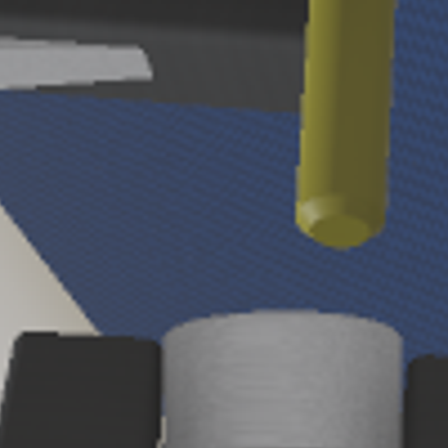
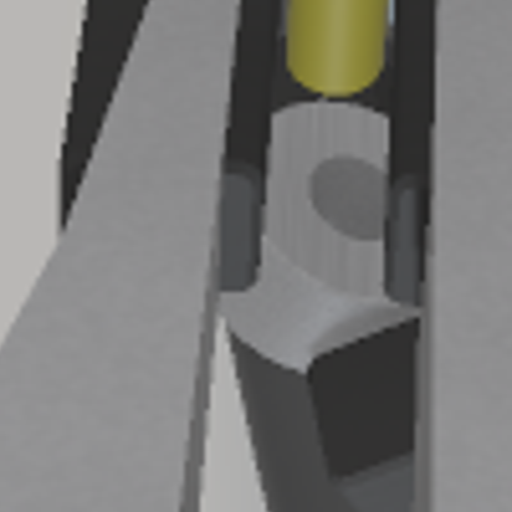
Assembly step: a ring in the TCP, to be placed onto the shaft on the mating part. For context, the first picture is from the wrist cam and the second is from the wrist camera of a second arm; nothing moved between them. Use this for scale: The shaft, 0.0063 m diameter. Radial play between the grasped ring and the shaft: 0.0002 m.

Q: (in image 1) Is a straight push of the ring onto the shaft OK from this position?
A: No. Swing the ring's rear end 4° left and 19° closer to the camera, pivoting on its leading end. Move the ring 3.6 mm right and 1.3 mm farther from the camera. Then guide it straight on.
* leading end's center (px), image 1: [281, 336]
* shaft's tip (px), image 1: [339, 231]
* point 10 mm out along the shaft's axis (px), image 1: [333, 353]
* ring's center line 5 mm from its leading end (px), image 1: [281, 407]
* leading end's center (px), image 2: [356, 198]
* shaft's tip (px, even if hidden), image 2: [334, 66]
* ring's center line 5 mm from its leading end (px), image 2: [329, 239]
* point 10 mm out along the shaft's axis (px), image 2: [328, 161]
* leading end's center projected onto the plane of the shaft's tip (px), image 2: [363, 108]
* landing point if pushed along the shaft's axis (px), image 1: [288, 219]
